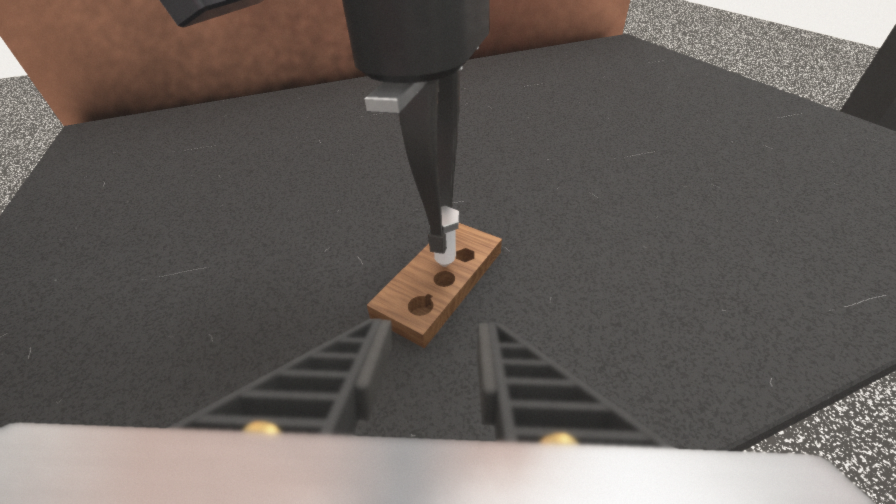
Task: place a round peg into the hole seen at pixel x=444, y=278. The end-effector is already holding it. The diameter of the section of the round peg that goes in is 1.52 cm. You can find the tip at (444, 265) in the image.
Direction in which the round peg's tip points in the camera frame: [0.00, 0.72, 0.70]
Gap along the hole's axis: 2 mm
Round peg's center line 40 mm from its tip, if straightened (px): (442, 223)
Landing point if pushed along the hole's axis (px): (445, 267)
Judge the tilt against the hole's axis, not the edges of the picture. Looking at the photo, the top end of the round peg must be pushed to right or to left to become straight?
left
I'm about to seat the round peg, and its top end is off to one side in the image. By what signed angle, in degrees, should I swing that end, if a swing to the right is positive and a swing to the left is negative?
-2°
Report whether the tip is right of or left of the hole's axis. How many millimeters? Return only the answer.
Right, 1 mm
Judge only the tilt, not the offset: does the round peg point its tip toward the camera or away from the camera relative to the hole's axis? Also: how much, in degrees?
Away, 2°
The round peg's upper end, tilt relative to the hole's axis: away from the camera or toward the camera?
Toward
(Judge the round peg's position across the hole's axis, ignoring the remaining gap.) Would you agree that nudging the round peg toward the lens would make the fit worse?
No
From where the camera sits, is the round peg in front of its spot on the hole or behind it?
behind
